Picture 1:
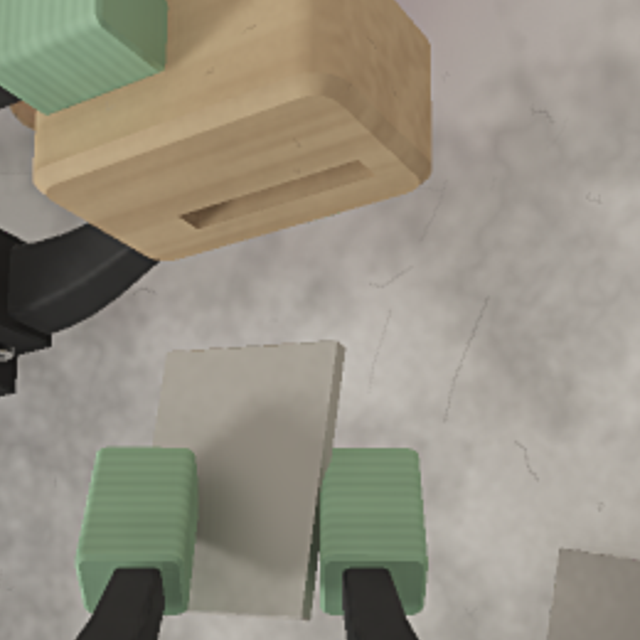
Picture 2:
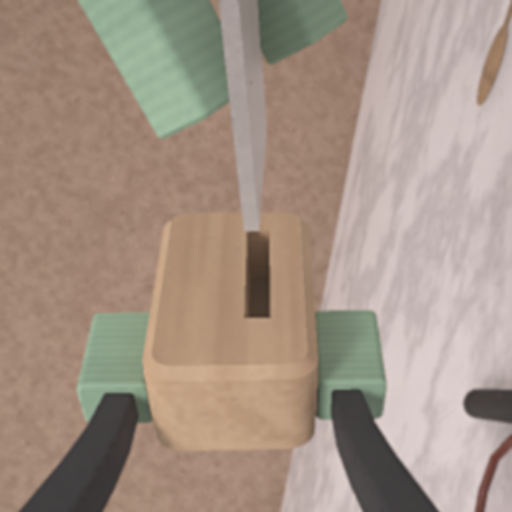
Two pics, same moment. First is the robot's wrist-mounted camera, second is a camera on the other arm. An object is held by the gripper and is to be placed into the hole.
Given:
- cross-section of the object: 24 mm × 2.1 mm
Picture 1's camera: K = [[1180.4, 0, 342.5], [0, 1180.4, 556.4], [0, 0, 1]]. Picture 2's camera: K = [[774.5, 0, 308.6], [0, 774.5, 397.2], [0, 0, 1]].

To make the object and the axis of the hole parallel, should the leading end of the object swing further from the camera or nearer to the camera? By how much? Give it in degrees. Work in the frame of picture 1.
Further, 2 deg

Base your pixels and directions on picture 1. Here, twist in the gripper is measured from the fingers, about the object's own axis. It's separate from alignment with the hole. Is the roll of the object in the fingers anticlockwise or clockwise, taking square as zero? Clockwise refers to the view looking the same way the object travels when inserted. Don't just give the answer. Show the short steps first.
Across its leading end, its midline runs from (171, 354) to (341, 342)
Square in the fingers, that would run from (153, 336) to (353, 361)
So it's rolled about 29° anticlockwise
Answer: Anticlockwise

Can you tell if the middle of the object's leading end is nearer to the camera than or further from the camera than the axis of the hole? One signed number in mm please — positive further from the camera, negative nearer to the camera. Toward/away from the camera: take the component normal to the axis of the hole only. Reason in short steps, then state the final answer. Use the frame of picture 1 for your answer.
Picture 1: leading end at (253, 348), hole at (273, 196)
Picture 2: leading end at (256, 178), hole at (257, 268)
Let g be the gap along the axis, d the offset away from picture 1's camera, and s the offset to the right in picture 1
s ≈ -2.2 mm
In picture 1 it looks 17.4 mm out along the axis: 0.88 g + 0.47 d = 17.4
In picture 2 it looks 0.3 mm across the axis (right is positive): 0.8 d + 0.6 s = 0.3
Solving: g = 18.7 mm, d = 2.0 mm
Answer: 2.0

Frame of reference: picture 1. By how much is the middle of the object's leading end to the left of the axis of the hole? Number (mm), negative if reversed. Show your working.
Leading end at (253, 348), hole at (273, 196)
Gap along the axis ≈ 18.7 mm
Pushed straight in, it lands at (255, 203)
Its miss has a component of 18.0 px to the left
Scale that way ≈ 8.27 px/mm
Offset = 18.0 / 8.27 = 2.2 mm
Answer: 2.2

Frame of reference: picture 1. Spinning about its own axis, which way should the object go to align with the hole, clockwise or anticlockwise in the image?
It should go anticlockwise.

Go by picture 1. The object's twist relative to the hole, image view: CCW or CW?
CW

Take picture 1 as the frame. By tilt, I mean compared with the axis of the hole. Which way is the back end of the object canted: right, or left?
It's canted left.
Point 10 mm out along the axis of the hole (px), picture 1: (272, 274)
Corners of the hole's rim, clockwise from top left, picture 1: (177, 216), (358, 159), (376, 175), (197, 229)
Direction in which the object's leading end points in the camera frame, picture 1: [0.12, -0.98, 0.16]
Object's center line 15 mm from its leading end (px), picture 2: (248, 85)
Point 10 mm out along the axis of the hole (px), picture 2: (256, 217)
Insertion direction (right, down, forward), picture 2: [-0.02, 0.69, 0.72]
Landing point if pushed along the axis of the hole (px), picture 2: (259, 278)
